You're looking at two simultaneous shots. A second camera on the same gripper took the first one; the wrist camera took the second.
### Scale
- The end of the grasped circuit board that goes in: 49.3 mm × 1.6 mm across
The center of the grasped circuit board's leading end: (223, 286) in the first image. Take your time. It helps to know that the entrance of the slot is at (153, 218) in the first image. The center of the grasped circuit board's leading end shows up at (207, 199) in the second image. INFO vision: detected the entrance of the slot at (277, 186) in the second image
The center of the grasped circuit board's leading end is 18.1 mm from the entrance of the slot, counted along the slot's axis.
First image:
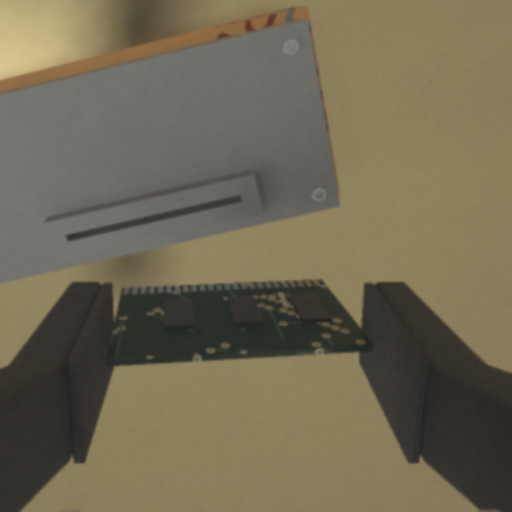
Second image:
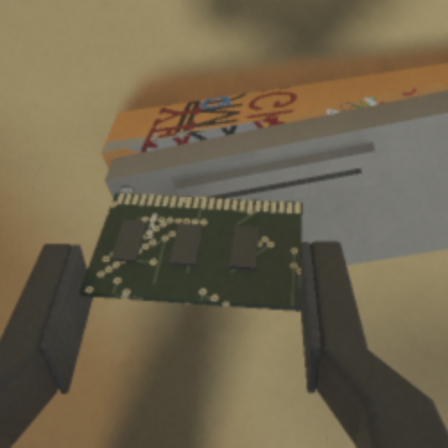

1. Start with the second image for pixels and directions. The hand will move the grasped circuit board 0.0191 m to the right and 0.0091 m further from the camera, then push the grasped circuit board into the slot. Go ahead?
Not yet. Swing the grasped circuit board's rear end 3.7° to the right and 7.9° nearer to the camera, pivoting on its leading end. Twist it 13.5° anticlockwise, as seen from its rear end. Then make that move, and push it straight in.

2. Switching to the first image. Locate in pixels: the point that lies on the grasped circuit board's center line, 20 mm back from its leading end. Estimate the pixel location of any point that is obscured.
(235, 326)

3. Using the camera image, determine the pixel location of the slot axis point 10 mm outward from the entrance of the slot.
(149, 234)

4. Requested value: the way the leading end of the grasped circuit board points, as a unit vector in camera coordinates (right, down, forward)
[-0.09, -0.14, 0.99]

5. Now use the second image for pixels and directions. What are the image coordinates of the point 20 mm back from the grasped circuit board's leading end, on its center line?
(195, 262)

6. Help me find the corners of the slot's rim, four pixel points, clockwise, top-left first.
(196, 198), (360, 167), (361, 173), (198, 203)

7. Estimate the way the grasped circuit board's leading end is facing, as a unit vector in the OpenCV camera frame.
[0.10, -0.65, 0.75]

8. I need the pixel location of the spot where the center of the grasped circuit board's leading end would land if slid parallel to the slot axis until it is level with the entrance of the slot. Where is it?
(212, 158)

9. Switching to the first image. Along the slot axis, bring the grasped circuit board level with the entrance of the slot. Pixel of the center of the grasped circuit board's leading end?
(220, 251)

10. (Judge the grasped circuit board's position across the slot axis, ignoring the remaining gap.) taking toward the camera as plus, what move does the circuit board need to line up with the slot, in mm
+9.0 mm
